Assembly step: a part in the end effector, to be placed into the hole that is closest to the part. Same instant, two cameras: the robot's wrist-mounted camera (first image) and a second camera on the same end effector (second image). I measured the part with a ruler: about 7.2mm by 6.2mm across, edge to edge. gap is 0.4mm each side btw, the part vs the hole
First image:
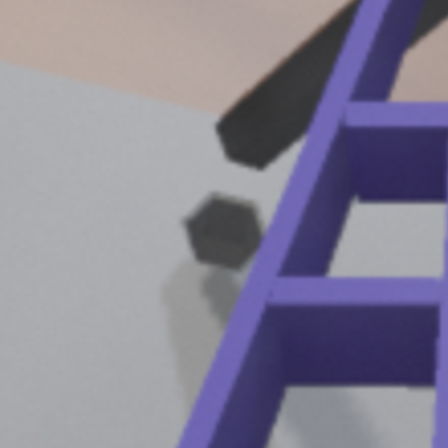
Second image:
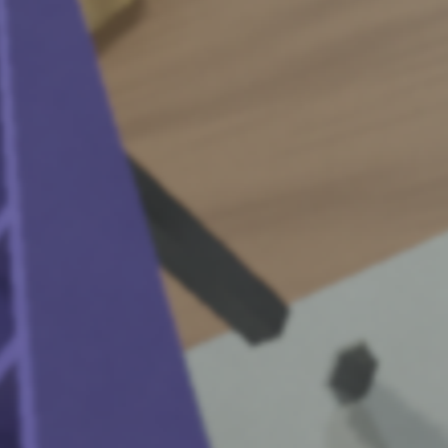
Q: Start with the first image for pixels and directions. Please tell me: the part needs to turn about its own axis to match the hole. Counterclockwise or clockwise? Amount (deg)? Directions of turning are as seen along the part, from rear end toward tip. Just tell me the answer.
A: 6.3° clockwise
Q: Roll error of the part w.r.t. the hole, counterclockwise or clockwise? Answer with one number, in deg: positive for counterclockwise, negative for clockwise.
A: 6.3
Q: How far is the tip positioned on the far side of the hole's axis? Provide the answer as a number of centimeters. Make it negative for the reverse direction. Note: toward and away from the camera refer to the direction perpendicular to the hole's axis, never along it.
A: 0.27
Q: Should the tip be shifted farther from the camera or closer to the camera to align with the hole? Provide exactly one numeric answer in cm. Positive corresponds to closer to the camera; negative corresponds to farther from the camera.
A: 0.27
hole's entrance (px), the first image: (226, 231)
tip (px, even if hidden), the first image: (246, 138)
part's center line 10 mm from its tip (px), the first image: (296, 95)
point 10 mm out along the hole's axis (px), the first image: (240, 183)
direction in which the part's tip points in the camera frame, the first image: [-0.56, 0.49, 0.67]
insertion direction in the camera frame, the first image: [-0.27, 0.60, 0.76]
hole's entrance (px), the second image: (350, 373)
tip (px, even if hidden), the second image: (265, 320)
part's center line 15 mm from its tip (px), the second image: (204, 265)
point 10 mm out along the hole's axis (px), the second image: (292, 349)
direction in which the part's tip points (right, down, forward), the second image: [0.55, 0.50, 0.67]
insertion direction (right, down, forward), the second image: [0.79, 0.38, 0.49]
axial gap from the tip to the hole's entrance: 1.37 cm
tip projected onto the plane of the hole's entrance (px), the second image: (346, 354)
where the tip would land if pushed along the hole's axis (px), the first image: (226, 206)
